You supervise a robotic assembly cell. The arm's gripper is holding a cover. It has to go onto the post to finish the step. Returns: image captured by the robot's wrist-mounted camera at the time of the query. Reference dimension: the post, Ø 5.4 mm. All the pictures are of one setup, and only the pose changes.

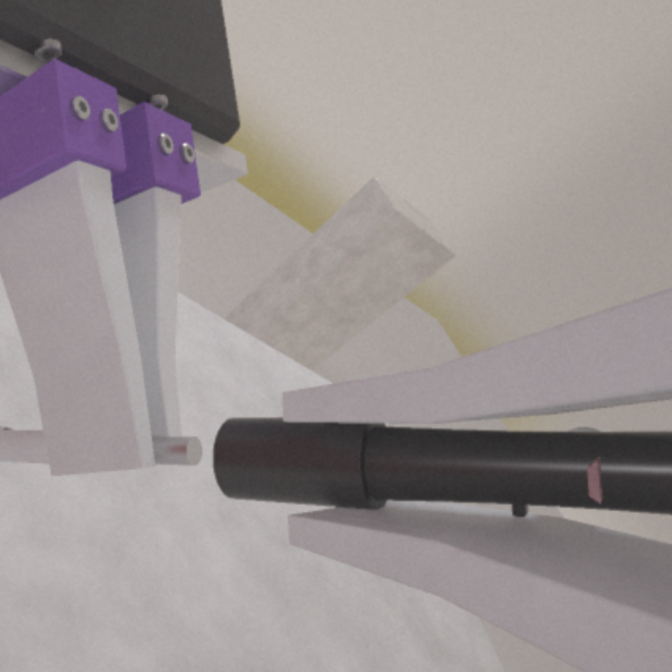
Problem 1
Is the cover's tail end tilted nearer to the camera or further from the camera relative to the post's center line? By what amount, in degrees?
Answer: 0 degrees
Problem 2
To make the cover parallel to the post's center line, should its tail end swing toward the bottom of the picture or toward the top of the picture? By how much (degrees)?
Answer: 0 degrees
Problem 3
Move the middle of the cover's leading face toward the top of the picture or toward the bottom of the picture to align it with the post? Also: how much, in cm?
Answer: 0.10 cm up

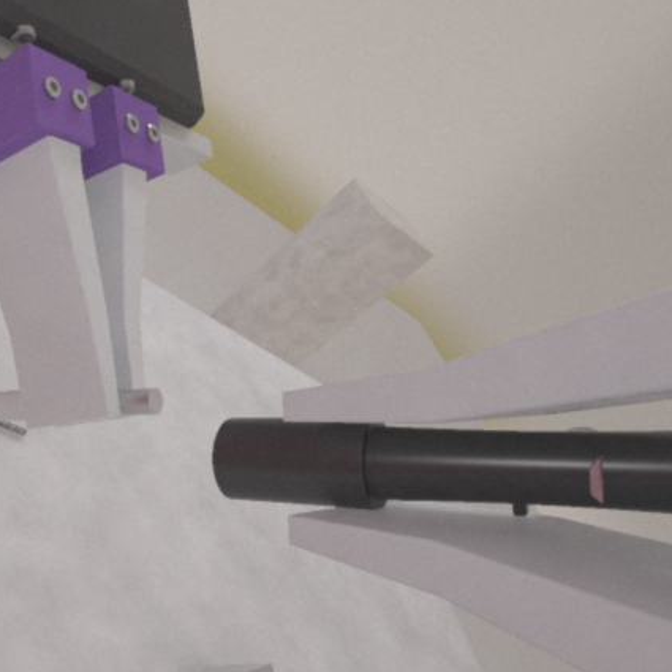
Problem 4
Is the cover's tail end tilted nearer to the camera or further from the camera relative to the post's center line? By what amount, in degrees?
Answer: 0 degrees
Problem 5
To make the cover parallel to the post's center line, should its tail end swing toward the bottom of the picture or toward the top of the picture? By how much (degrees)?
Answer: 0 degrees
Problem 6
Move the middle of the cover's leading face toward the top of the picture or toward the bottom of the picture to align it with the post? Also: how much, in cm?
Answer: 1.01 cm up

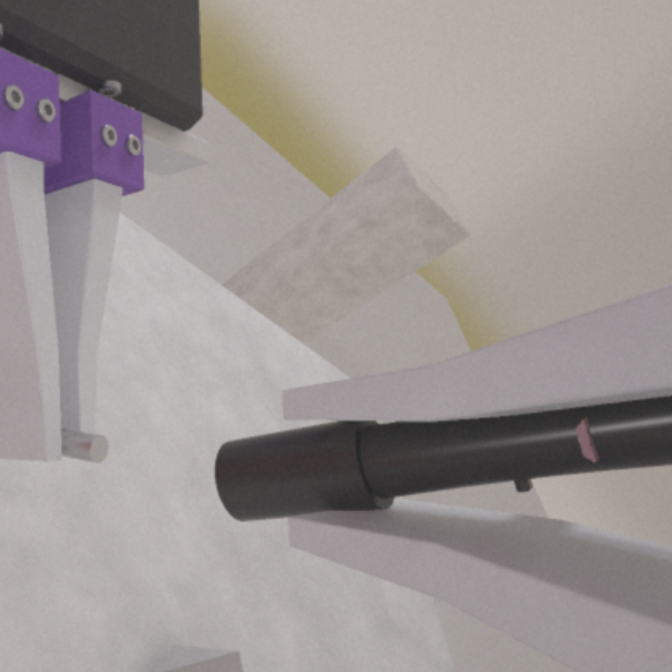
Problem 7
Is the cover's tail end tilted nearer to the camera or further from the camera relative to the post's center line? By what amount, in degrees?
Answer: 5 degrees nearer
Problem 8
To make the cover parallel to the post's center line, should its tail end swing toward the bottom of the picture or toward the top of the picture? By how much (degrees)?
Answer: 16 degrees down
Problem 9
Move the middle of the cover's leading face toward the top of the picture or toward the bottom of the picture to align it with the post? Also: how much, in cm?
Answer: 0.11 cm up

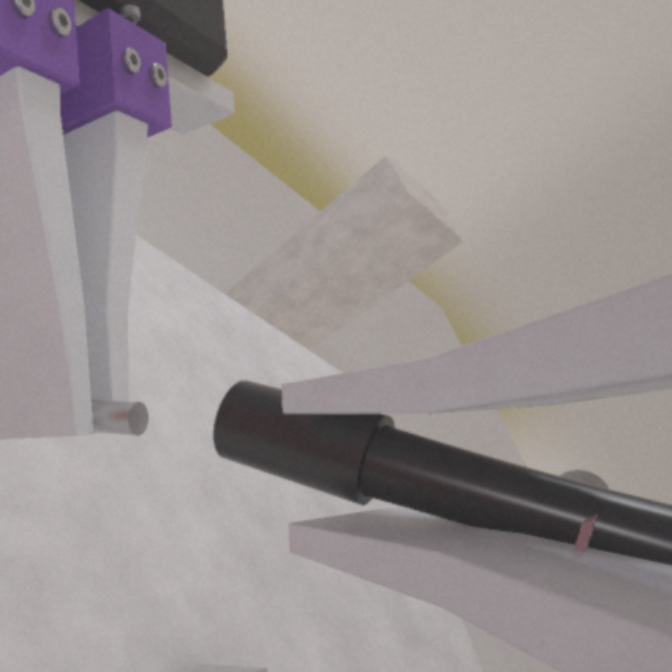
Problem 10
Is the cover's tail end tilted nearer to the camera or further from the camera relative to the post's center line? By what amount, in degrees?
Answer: 1 degree further
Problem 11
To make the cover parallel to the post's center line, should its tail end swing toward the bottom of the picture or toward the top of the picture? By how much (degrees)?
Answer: 12 degrees up
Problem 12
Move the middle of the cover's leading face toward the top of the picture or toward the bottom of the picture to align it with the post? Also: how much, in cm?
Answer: 0.10 cm down

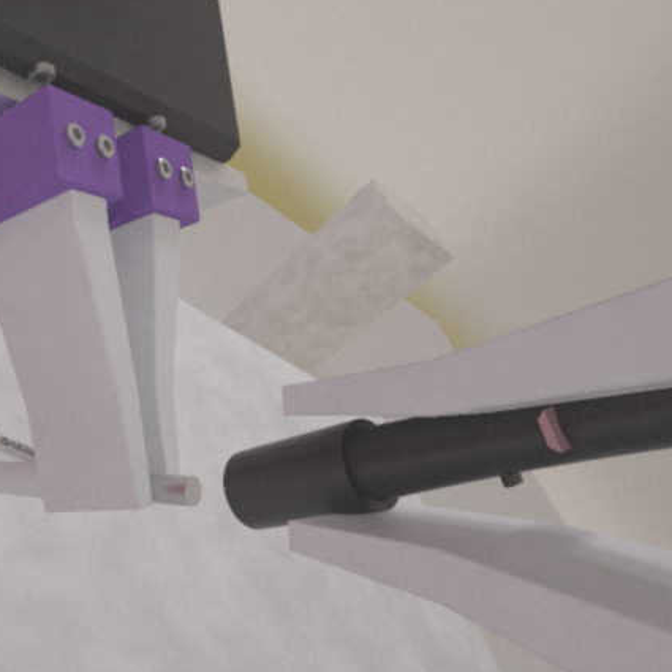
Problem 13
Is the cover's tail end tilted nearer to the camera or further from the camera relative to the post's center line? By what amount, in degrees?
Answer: 15 degrees nearer
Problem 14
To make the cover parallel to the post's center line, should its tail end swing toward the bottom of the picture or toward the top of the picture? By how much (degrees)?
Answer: 12 degrees down
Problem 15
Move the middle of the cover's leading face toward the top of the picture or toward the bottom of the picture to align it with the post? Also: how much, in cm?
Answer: 0.09 cm down

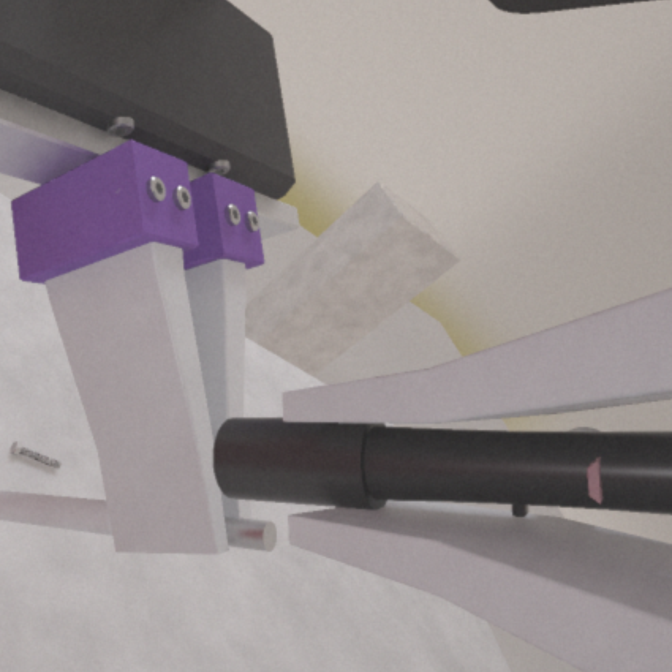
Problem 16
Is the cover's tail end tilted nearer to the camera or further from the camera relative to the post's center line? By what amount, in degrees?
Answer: 0 degrees
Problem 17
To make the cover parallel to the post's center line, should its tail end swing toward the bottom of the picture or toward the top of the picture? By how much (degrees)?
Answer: 0 degrees
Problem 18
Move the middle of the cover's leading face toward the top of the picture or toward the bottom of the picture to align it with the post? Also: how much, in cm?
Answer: 1.25 cm down

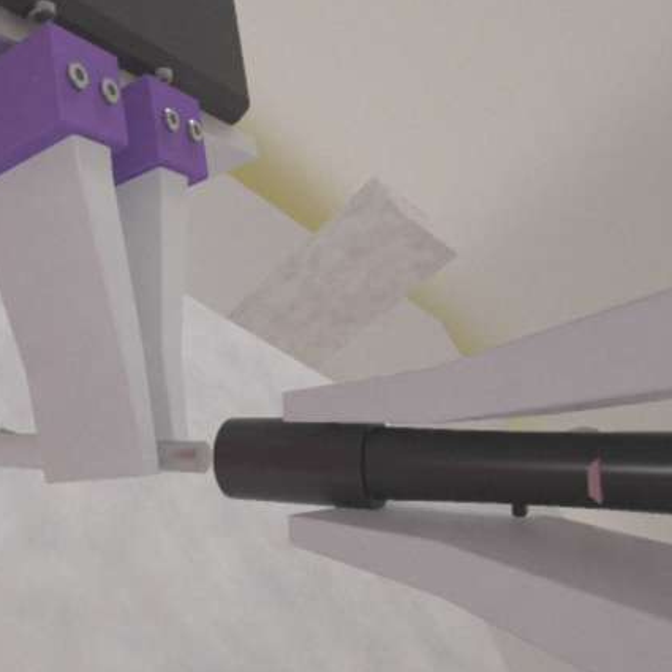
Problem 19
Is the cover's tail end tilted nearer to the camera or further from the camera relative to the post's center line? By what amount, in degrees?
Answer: 0 degrees
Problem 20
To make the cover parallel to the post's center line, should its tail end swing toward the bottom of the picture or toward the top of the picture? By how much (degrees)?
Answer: 0 degrees
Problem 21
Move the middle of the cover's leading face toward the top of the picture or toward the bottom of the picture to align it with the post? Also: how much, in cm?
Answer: 0.00 cm

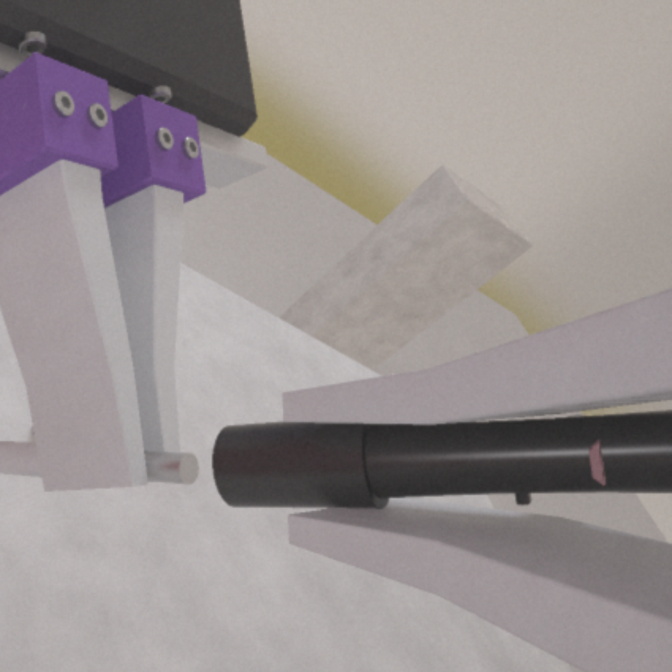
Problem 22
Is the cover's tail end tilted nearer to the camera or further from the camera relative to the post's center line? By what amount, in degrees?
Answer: 6 degrees further
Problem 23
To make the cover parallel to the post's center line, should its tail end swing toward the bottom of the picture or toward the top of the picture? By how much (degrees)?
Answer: 5 degrees down
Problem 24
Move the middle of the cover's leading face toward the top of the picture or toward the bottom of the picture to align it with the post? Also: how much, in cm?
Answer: 0.08 cm down
